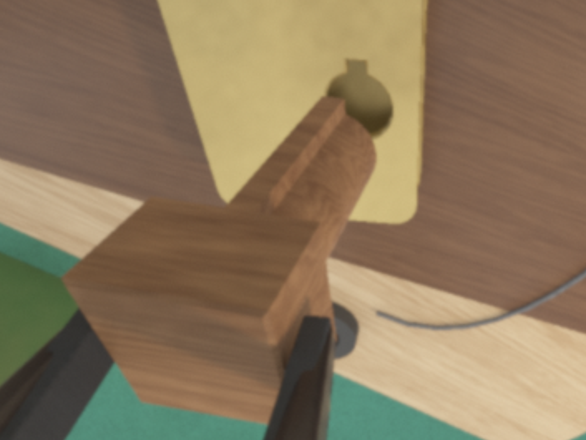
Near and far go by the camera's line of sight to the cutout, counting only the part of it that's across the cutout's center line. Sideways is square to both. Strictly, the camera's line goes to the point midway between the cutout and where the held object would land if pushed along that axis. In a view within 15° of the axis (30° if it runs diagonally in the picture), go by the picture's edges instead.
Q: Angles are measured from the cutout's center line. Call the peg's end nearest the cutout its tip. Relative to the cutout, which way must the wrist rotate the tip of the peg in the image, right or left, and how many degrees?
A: Left, 6.7 degrees

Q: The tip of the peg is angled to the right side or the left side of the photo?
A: It is angled to the right side.

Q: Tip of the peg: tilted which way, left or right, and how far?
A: 6.7° to the right

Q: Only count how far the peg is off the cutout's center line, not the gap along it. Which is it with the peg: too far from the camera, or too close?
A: Too close to the camera, 6.7 mm.
